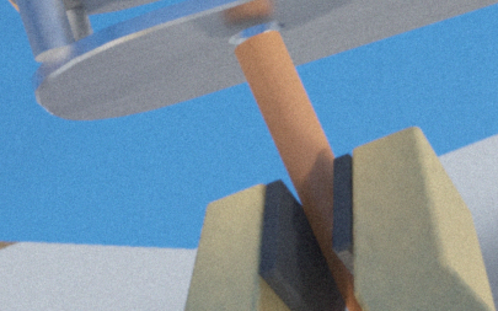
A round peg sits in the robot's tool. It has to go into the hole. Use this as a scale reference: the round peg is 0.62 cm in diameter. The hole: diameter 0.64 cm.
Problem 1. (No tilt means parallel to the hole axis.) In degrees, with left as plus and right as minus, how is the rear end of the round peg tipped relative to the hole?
-5°

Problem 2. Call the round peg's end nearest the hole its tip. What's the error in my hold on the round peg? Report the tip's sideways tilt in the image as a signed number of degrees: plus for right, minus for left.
-5°

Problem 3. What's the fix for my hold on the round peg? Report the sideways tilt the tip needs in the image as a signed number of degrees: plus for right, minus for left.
5°

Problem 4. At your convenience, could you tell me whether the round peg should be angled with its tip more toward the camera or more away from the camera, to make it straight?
Toward

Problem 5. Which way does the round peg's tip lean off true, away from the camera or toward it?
Away

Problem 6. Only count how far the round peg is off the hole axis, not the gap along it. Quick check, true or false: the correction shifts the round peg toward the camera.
False

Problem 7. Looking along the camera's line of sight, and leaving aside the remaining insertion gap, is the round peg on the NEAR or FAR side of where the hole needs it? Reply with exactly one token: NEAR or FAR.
NEAR

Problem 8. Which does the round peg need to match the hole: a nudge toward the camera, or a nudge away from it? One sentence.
It needs a nudge away from the camera.
